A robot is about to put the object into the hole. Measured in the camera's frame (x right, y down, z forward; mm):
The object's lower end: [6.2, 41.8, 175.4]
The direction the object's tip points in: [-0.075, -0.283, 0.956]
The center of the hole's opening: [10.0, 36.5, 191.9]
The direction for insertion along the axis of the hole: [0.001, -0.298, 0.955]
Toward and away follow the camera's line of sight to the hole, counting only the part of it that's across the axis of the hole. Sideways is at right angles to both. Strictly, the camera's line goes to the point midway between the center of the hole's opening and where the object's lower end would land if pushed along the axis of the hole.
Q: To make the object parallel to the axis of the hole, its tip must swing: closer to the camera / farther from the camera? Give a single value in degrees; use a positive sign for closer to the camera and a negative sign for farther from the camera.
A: 0

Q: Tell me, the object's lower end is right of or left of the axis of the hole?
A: left

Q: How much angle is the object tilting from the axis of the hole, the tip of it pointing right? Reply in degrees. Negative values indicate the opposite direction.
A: -4
